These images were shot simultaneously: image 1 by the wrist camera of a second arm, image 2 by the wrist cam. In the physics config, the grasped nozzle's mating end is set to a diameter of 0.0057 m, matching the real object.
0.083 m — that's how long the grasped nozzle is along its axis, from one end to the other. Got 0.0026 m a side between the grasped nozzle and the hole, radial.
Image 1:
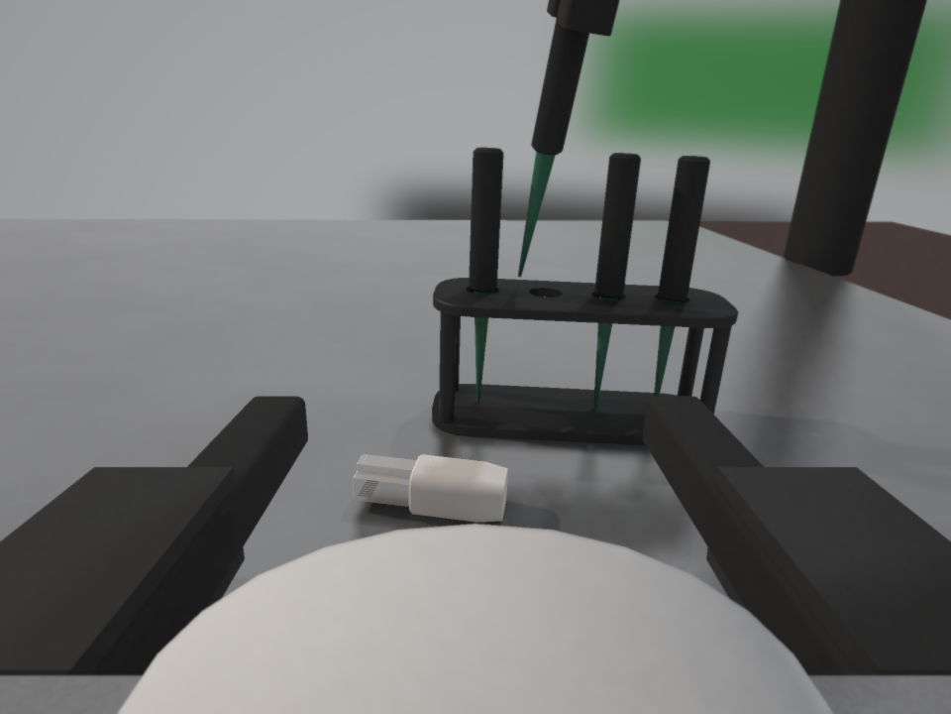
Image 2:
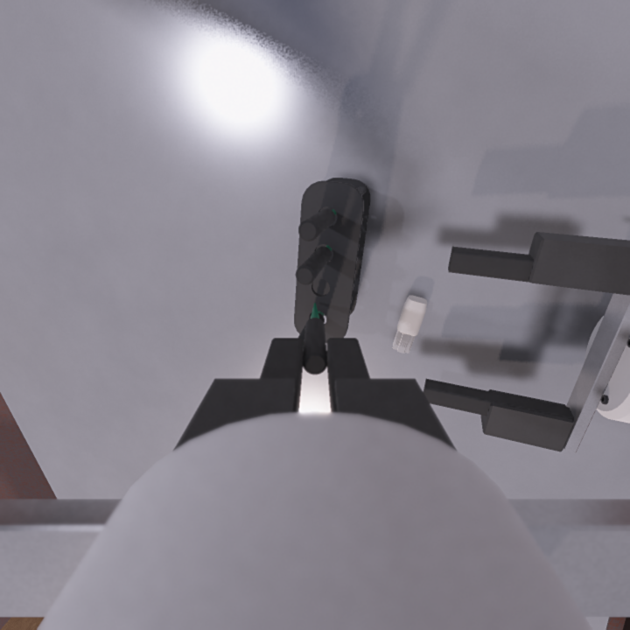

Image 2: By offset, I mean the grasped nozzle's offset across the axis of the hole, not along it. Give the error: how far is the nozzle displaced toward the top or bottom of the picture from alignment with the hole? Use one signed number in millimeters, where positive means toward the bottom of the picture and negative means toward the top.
+8.4 mm
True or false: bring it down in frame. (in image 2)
False
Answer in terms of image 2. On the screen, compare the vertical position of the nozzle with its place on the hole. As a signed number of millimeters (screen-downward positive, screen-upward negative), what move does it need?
-8.4 mm
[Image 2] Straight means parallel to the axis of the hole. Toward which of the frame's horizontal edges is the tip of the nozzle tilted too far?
Toward the bottom edge
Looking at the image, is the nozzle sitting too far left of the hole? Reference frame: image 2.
Yes
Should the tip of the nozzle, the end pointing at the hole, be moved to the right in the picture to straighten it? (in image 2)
Yes
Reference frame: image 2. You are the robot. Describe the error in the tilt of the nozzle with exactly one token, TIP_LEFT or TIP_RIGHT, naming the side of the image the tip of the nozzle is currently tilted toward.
TIP_LEFT
